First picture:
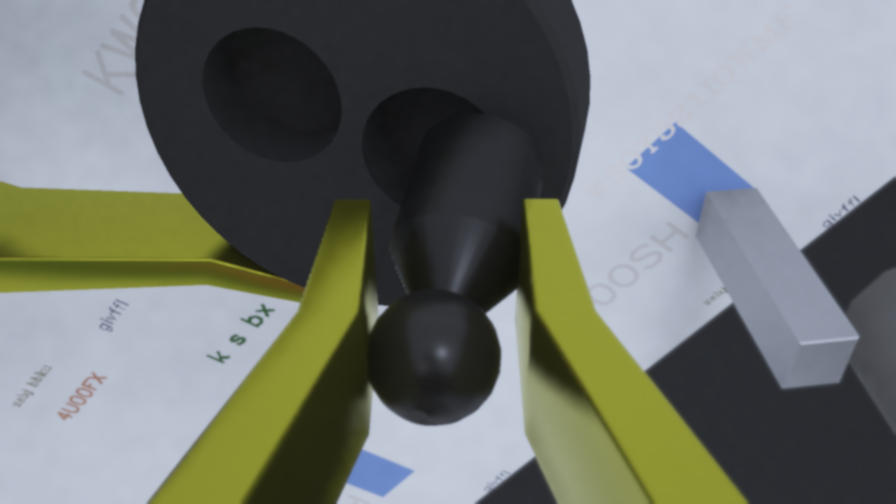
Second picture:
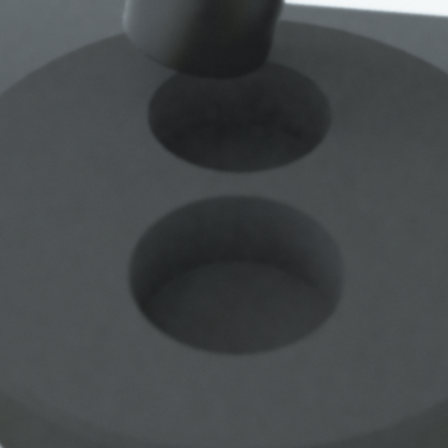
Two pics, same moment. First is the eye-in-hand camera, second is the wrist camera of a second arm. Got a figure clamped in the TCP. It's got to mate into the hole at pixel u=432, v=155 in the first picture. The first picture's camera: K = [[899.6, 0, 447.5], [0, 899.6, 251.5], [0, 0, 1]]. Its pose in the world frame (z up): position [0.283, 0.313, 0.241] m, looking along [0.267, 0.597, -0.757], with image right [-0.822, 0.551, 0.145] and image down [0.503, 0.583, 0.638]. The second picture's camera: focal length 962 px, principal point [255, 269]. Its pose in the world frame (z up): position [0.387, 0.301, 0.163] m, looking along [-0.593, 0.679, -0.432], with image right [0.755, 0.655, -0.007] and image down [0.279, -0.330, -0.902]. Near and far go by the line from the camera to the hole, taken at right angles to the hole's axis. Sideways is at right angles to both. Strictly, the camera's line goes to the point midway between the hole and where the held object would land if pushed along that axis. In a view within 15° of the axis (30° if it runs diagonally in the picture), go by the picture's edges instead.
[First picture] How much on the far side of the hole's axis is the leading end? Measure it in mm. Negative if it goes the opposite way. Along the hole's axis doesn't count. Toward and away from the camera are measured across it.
-5.9
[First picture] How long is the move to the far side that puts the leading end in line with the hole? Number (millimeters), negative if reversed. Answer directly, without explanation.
5.9
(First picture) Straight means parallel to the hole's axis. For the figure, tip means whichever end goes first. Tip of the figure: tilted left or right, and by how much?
Left by 6°
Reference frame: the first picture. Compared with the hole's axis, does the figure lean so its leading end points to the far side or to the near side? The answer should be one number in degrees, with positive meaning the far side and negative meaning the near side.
-13
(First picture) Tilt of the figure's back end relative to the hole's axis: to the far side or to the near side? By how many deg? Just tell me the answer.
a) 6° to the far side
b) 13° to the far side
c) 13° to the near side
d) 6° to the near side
b
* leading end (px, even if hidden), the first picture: [482, 159]
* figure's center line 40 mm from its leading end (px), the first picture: [420, 408]
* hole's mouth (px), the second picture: [239, 111]
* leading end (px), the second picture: [195, 39]
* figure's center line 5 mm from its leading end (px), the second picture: [205, 1]
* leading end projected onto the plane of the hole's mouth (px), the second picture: [197, 74]
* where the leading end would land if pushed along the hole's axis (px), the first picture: [488, 142]
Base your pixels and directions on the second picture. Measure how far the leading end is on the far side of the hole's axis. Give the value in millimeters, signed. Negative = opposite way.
7.4
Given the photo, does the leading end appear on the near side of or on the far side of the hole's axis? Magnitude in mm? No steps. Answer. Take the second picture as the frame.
far side, 7.4 mm
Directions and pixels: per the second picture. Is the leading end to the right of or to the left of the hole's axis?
left
